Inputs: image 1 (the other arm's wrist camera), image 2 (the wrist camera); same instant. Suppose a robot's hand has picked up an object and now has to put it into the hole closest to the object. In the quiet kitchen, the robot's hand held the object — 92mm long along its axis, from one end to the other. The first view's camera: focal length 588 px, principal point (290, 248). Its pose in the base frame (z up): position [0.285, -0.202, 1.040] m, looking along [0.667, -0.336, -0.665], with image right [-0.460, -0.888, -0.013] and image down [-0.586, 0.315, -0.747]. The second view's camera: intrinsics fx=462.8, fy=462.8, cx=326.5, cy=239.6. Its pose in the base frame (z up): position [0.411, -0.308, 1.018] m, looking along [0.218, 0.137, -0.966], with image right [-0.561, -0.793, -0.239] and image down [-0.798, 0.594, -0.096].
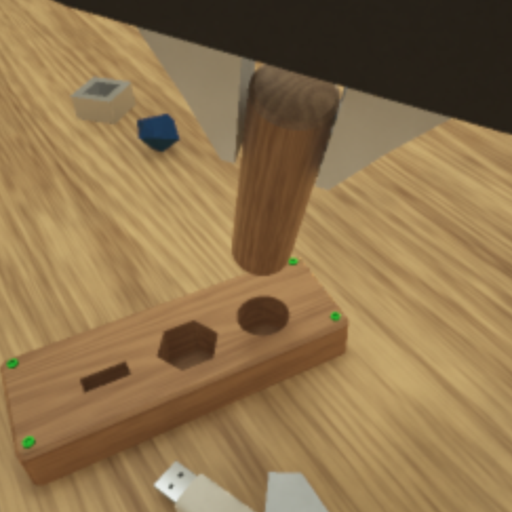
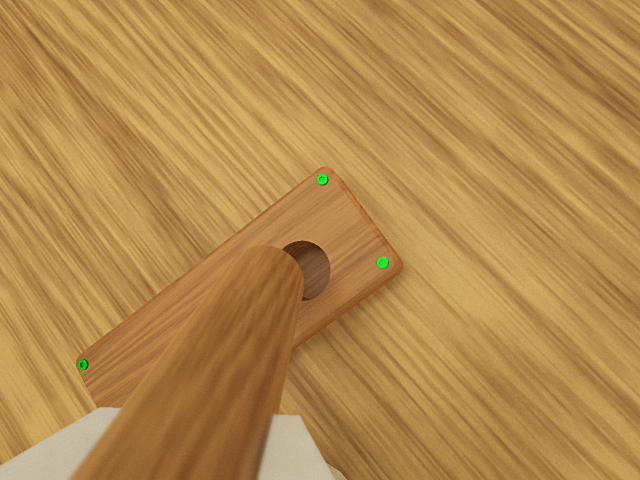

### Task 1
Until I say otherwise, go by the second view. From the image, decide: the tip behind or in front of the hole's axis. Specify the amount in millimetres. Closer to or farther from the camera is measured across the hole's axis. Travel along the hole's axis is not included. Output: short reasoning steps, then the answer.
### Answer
The second view: tip at (265, 281), hole at (301, 270)
The first view: tip at (261, 249), hole at (263, 315)
Let g be the gap along the axis, d the offset away from the second view's camera, and s the offset downward in the second view
s ≈ 4.5 mm
In the second view it looks 10.2 mm out along the axis: 0.29 g + 0.96 d - 0.04 s = 10.2
In the first view it looks 25.0 mm out along the axis: 0.67 g + 0.21 d - 0.71 s = 25.0
Solving: g = 42.7 mm, d = -2.1 mm
Answer: In front, 2.1 mm

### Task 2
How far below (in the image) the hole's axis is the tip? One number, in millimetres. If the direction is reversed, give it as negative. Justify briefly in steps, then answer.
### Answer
Tip at (265, 281), hole at (301, 270)
Gap along the axis ≈ 43.0 mm
Pushed straight in, it lands at (306, 282)
Its miss has a component of 11.7 px toward the bottom of the picture
Scale that way ≈ 2.59 px/mm
Offset = 11.7 / 2.59 = 4.5 mm
Answer: 4.5

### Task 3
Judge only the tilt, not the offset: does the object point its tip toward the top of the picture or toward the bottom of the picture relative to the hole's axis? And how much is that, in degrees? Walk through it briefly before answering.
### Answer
Tip at (265, 281)
50 mm back along its center line: (225, 371)
If it were straight, that would be at (169, 279)
The difference has a component of 88.6 px toward the bottom of the picture
At about 5.28 px/mm, that's 88.6 / 5.28 = 16.8 mm
Its rear end leans asin(16.8 / 50) = 20° that way, so its tip points toward the top of the picture
Answer: Up, 20°

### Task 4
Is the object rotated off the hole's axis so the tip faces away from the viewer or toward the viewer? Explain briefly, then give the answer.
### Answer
Tip at (265, 281)
50 mm back along its center line: (225, 371)
If it were straight, that would be at (169, 279)
The difference has a component of 52.6 px toward the viewer
At about 4.72 px/mm, that's 52.6 / 4.72 = 11.1 mm
Its rear end leans asin(11.1 / 50) = 13° that way, so its tip points away from the viewer
Answer: Away
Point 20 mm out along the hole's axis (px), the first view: (260, 283)
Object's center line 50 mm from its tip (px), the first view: (276, 180)
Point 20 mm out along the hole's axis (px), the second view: (284, 268)
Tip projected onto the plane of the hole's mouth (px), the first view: (265, 323)

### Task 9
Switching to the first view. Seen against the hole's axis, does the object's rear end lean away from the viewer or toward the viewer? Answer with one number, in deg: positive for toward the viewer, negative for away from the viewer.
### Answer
23

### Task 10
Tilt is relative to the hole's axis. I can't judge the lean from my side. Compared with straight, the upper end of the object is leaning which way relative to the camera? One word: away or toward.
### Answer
toward
